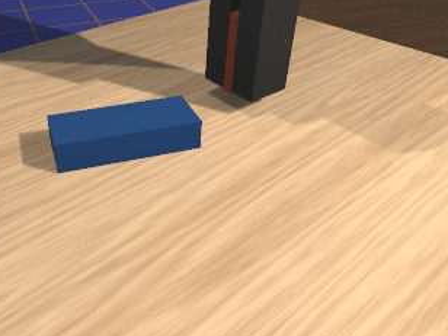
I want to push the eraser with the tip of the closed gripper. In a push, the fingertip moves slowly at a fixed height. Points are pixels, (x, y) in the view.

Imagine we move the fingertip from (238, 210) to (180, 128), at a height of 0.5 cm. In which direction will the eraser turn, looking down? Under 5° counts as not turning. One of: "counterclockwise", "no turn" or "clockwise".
counterclockwise
